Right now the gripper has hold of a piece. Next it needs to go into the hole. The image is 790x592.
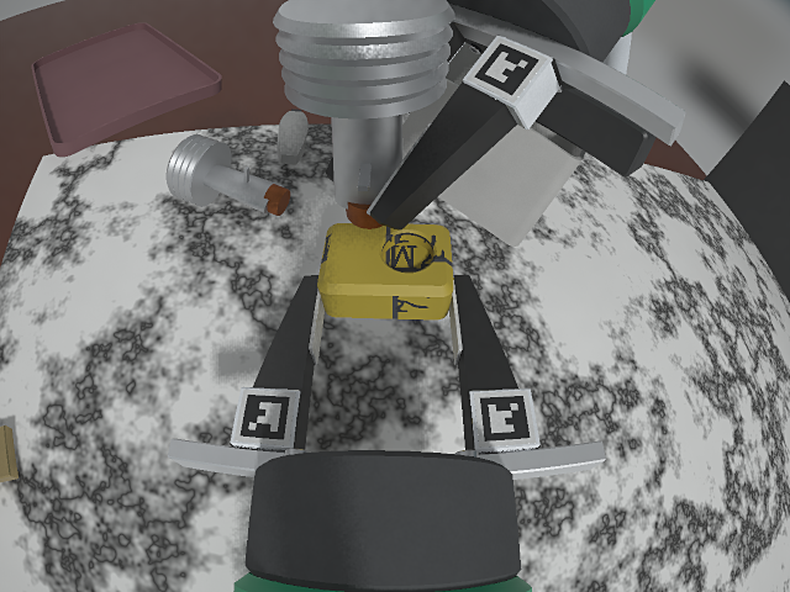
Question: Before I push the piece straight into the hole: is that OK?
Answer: No. Tilt the piece's tail end 2° away from the camera, pivoting on its tip. Move the piece 11.5 mm right and 7.2 mm toward the camera. Then guide it straight in.
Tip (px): [369, 212]
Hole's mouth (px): [408, 250]
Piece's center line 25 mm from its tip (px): [367, 146]
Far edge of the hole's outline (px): [406, 231]
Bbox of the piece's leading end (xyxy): [347, 196, 392, 229]
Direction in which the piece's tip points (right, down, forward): [-0.02, 0.52, 0.86]
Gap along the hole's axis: 9.9 mm
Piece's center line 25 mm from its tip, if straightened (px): [365, 144]
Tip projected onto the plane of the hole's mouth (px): [371, 234]
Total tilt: 3°
